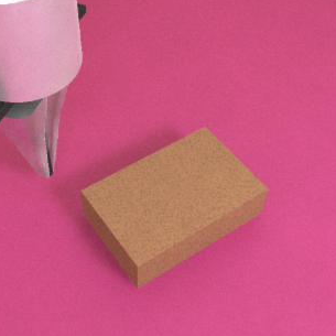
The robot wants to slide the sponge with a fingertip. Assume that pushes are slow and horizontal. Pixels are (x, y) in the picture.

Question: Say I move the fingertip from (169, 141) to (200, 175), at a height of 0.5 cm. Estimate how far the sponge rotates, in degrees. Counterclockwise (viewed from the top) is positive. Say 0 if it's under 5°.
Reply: -21
